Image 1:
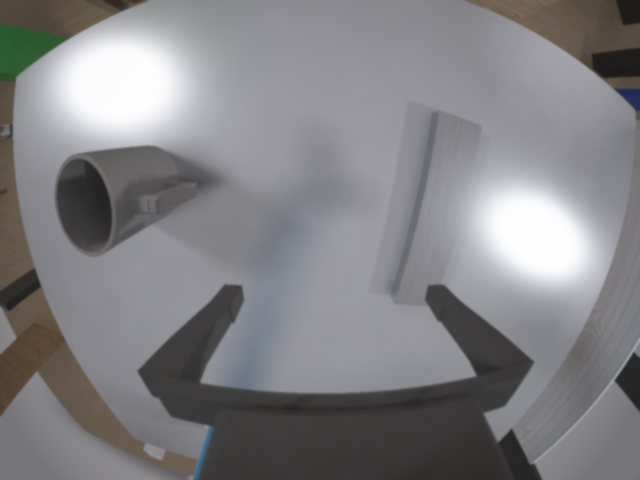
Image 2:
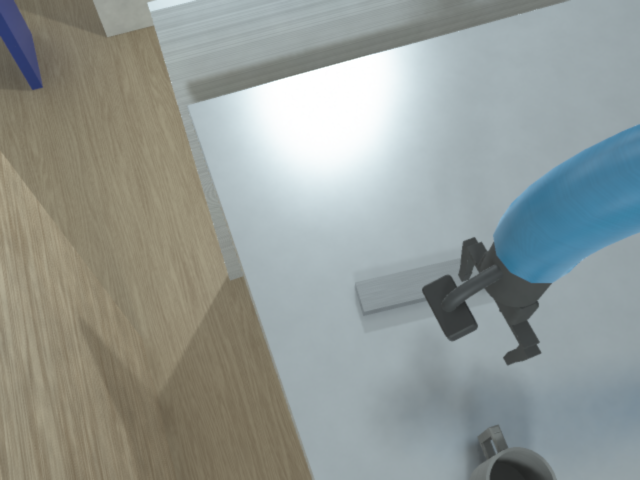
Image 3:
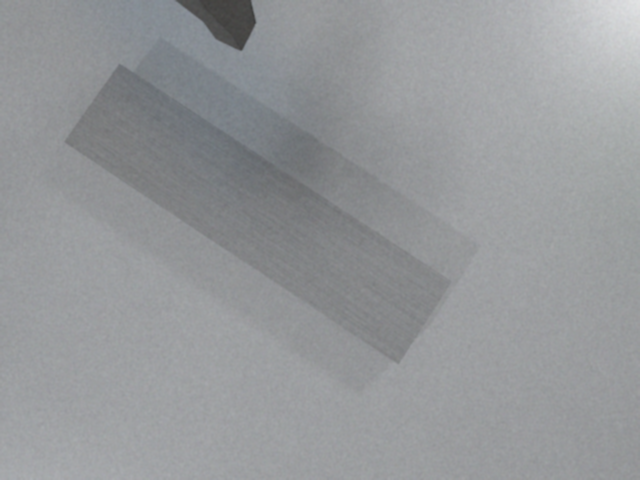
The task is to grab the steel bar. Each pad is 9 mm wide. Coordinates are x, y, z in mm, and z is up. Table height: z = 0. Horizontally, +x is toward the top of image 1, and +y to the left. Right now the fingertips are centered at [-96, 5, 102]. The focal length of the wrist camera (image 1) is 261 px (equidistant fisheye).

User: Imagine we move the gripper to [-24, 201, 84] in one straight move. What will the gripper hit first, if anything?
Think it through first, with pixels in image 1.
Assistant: Path of the gripper's tip: [337, 294] to [67, 179]
Height above the table: 102 mm to 84 mm
After 157 mm, a finger hits the mug at [57, 199].
Answer: The mug

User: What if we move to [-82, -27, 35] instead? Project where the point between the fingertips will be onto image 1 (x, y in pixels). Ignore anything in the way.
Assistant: [374, 228]

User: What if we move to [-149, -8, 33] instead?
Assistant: [346, 303]
